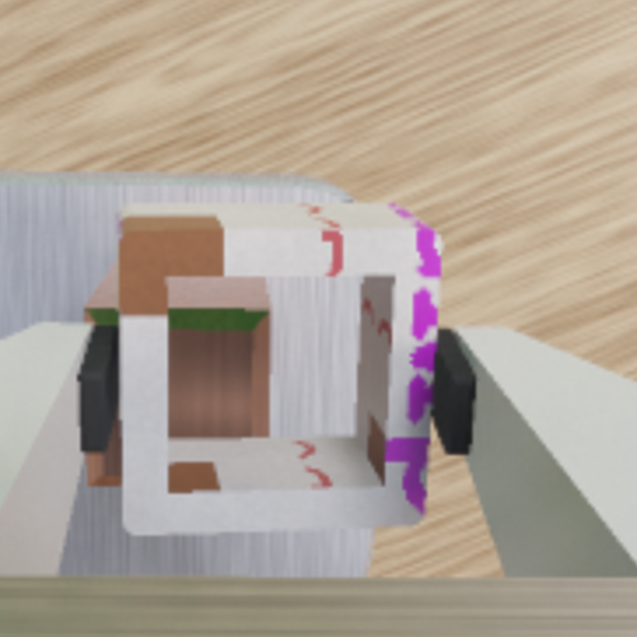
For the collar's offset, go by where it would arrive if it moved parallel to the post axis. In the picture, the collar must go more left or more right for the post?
More left

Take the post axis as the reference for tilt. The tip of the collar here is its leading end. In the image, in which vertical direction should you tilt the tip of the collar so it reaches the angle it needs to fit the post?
Down

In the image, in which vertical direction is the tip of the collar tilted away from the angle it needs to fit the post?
Up

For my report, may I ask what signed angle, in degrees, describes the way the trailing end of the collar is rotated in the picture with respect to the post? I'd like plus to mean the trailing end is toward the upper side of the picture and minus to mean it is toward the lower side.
-4°

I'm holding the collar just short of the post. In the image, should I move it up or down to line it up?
down

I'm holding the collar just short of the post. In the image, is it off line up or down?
up

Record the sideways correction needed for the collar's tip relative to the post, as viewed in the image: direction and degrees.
Right, 6°

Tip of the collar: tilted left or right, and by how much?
Left by 6°
